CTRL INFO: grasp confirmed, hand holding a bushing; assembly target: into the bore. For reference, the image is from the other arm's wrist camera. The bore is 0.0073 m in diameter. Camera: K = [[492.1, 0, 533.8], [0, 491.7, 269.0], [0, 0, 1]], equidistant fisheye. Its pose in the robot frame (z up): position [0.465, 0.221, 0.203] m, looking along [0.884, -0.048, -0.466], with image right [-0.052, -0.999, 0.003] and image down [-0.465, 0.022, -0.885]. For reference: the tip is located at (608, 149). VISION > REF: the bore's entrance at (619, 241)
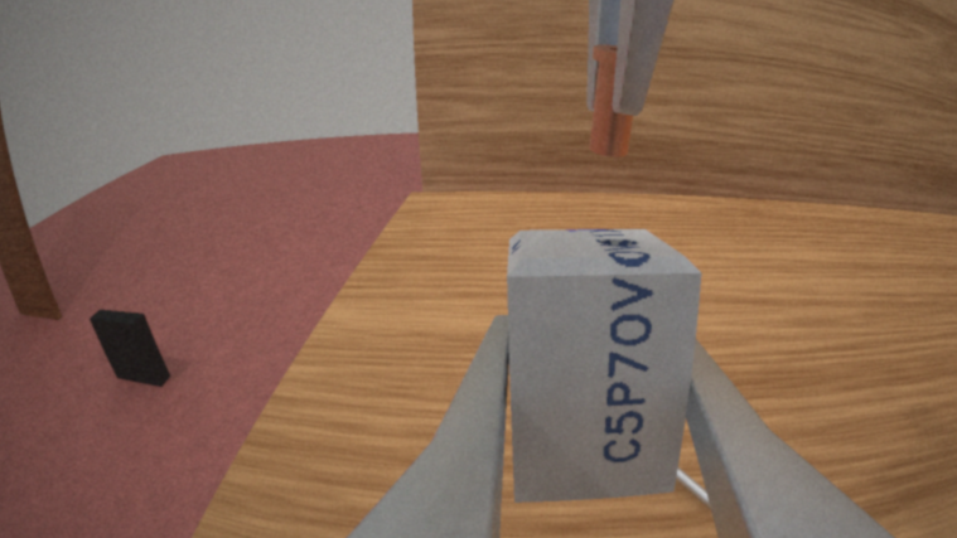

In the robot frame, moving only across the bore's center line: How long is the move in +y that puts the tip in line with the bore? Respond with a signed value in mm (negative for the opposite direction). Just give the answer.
-1.4
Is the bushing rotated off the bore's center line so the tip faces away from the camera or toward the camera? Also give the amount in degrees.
away, 20°
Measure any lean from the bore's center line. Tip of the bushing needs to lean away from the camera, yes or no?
No
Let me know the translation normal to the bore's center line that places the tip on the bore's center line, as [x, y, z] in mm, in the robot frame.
[-3.8, -1.4, 0.9]
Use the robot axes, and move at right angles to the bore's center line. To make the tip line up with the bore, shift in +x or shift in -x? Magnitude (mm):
-x, 3.8 mm
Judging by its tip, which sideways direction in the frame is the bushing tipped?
Left
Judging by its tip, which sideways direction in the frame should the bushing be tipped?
Right
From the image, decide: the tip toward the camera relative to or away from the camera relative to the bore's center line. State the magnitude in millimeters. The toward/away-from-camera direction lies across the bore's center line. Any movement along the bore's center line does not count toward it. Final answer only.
away, 3.6 mm
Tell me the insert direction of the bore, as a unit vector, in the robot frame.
[-0.23, 0.00, -0.97]
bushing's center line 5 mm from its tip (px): (612, 123)
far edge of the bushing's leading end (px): (609, 143)
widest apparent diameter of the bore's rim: 41 px
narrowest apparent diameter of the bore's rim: 8 px
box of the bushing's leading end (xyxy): [589, 142, 627, 156]
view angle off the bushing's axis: 70°
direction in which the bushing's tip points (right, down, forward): [-0.07, 0.82, 0.57]
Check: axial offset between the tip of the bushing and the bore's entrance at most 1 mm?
no
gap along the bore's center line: 16.2 mm
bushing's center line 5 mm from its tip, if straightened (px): (608, 122)
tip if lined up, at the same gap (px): (620, 149)
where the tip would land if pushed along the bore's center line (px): (607, 237)
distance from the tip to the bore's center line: 4.2 mm
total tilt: 21°
